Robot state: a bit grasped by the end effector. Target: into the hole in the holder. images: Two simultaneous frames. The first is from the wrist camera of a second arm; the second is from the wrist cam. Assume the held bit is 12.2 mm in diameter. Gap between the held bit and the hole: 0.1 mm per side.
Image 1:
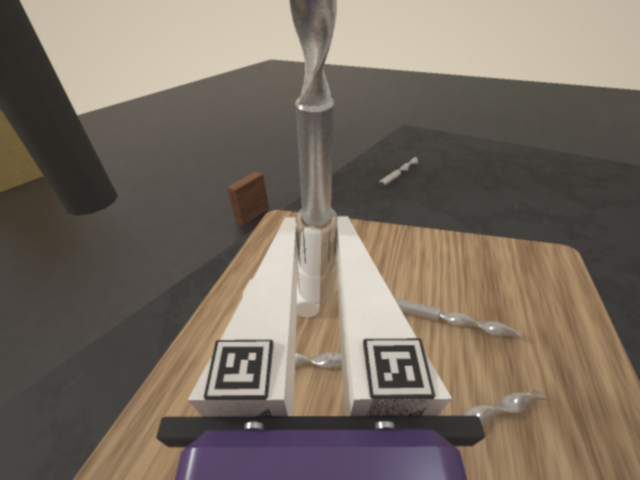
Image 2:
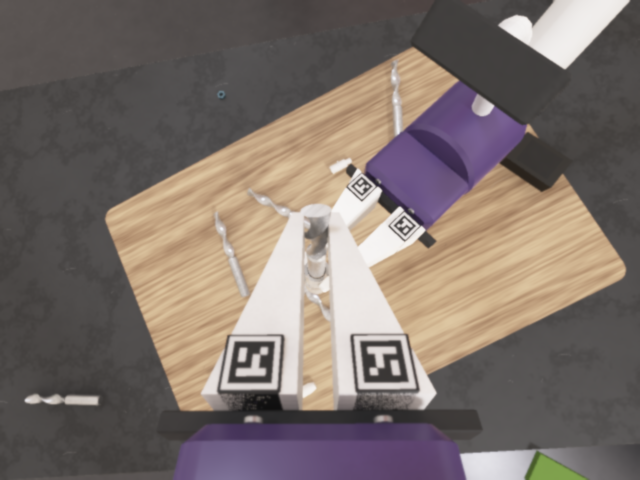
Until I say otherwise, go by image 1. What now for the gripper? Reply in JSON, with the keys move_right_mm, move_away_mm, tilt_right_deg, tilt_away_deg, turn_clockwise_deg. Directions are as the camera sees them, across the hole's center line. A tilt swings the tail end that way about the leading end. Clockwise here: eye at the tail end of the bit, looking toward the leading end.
{"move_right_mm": -0.1, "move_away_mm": -0.1, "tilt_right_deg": 0, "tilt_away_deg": 0, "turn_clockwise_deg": 0}
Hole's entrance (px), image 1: [316, 218]
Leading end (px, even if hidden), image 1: [316, 217]
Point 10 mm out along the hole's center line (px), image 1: [316, 200]
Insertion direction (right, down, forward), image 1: [0.02, 0.66, 0.76]
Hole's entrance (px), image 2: [316, 269]
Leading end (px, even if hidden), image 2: [316, 269]
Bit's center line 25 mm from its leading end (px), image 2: [316, 262]
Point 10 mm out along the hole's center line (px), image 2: [316, 266]
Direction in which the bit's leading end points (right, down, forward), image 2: [0.02, 0.28, 0.96]
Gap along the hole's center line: 0 mm
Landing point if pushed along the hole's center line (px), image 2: [316, 269]
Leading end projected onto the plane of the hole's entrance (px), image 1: [316, 217]
